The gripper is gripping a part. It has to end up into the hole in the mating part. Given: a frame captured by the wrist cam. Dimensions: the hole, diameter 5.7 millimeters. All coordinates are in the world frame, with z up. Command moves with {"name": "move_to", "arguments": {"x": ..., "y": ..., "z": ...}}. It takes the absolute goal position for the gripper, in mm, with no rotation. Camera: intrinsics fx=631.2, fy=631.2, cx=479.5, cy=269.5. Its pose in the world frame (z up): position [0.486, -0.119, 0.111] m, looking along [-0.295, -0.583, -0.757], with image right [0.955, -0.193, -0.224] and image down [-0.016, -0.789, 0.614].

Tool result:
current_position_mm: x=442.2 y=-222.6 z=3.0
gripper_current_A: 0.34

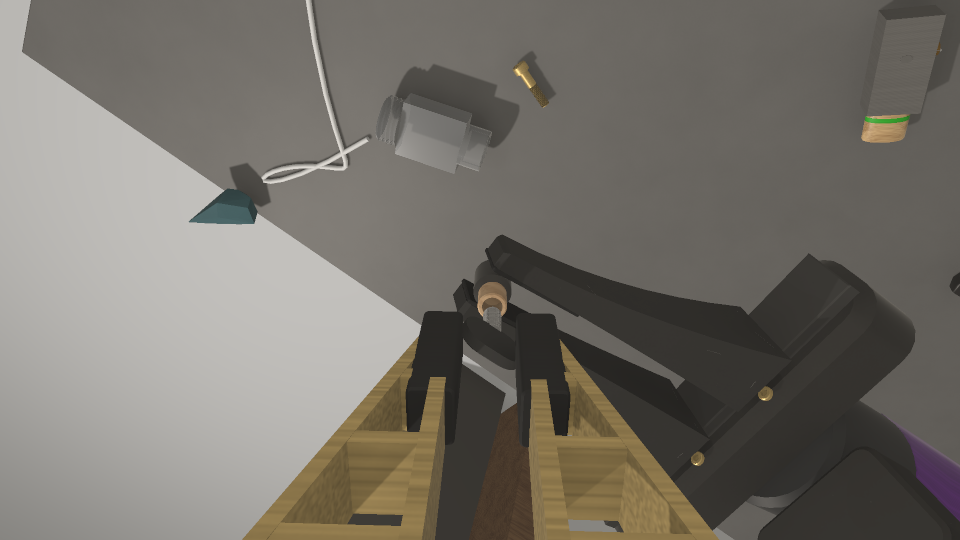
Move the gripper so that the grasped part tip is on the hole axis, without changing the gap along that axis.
{"name": "move_to", "arguments": {"x": 442.2, "y": -222.6, "z": 3.0}}
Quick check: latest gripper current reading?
0.34 A
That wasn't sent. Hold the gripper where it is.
{"name": "move_to", "arguments": {"x": 442.2, "y": -222.6, "z": 3.0}}
